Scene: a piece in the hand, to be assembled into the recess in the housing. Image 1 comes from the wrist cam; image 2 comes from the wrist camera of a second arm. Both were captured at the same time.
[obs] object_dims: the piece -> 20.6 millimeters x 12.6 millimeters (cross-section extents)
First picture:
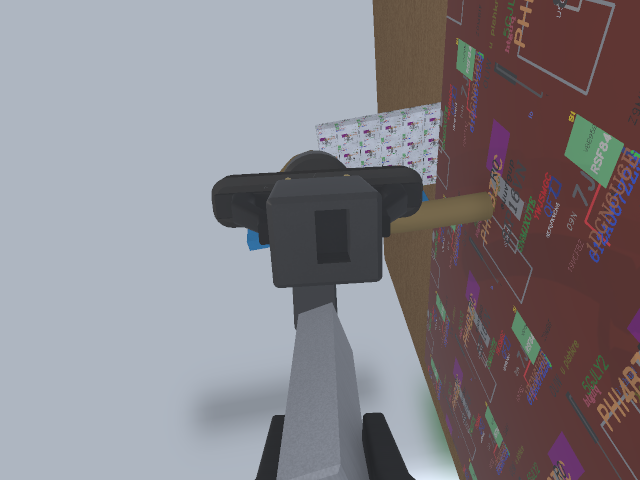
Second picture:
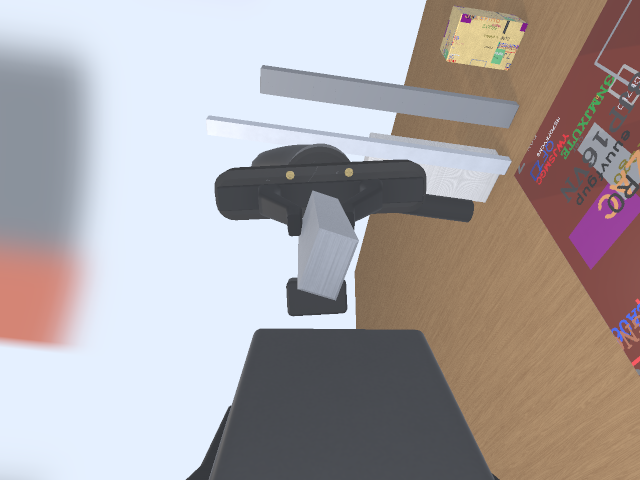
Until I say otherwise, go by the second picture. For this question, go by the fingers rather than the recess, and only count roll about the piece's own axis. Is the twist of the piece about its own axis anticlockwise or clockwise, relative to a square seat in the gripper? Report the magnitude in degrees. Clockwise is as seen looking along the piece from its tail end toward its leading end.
Anticlockwise, 22°

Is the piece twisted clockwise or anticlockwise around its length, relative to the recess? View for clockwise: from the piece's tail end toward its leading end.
Anticlockwise

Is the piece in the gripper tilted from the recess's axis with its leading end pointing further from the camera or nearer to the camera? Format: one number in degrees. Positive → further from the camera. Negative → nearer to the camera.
0

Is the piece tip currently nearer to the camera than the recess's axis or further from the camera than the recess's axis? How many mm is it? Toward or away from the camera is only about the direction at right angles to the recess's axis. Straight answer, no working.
Nearer, 30 mm

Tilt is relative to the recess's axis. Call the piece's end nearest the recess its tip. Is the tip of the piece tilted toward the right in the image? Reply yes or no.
yes
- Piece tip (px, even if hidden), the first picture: (325, 331)
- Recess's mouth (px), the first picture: (333, 236)
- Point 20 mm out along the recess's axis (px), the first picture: (337, 253)
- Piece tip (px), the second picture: (328, 266)
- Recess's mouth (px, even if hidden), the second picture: (346, 391)
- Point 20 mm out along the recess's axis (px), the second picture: (342, 349)
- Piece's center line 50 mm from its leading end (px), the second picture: (319, 224)
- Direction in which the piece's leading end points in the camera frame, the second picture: [0.05, 0.29, -0.96]
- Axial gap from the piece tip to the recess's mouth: 19 mm
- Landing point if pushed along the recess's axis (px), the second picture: (329, 293)
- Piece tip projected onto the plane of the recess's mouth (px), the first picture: (323, 307)

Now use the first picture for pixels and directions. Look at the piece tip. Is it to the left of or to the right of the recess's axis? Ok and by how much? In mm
Left, 8 mm

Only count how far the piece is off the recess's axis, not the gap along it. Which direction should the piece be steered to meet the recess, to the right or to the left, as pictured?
It should be steered to the right.

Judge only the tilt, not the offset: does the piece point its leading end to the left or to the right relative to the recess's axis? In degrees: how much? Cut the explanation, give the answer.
Right, 3°
